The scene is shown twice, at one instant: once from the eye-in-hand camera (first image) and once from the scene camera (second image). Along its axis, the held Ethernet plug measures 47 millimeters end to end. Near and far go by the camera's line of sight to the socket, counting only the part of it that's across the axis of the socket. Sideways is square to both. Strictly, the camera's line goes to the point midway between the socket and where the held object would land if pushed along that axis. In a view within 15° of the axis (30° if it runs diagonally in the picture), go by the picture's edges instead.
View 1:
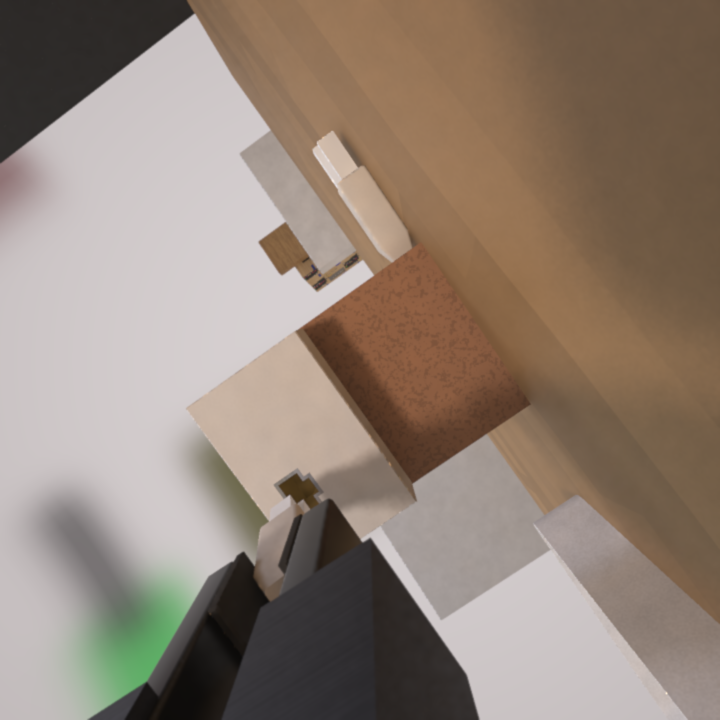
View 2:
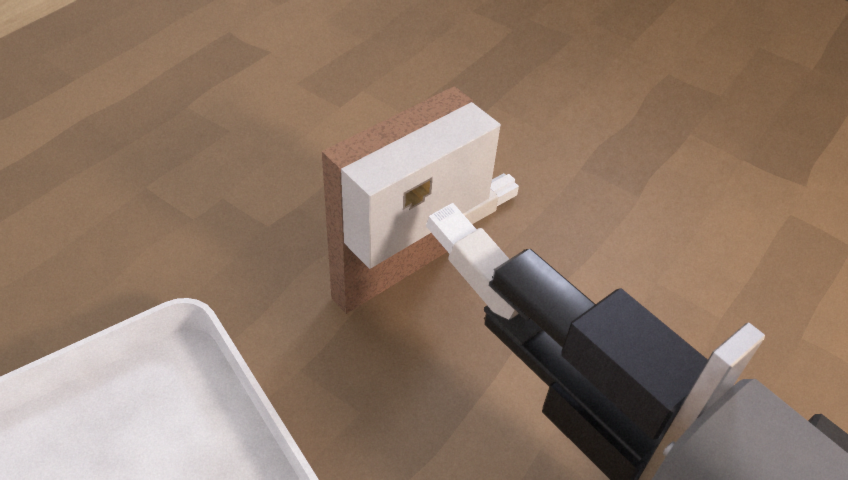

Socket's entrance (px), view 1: [298, 494]
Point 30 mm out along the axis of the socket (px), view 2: [469, 240]
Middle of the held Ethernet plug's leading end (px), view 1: [292, 517]
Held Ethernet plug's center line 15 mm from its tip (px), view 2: [464, 242]
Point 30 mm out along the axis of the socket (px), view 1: [282, 539]
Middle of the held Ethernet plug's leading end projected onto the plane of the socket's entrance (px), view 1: [298, 499]
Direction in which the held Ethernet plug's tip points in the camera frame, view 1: [-0.15, 0.00, 0.99]
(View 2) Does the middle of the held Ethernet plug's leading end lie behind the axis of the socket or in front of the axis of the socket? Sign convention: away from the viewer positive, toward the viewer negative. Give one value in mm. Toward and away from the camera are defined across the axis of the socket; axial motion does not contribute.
-1.4
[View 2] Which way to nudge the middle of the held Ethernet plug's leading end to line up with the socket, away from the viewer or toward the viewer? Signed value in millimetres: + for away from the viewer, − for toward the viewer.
1.4
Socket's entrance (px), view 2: [417, 193]
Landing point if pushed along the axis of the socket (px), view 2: [415, 192]
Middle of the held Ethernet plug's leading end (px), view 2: [439, 214]
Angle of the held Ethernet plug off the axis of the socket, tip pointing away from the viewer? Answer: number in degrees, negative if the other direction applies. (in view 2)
-9
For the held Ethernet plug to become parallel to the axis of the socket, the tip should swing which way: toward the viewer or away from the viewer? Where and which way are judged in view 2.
Away
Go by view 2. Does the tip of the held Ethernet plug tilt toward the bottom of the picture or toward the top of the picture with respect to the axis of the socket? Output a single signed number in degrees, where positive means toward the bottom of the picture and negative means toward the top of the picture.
-7
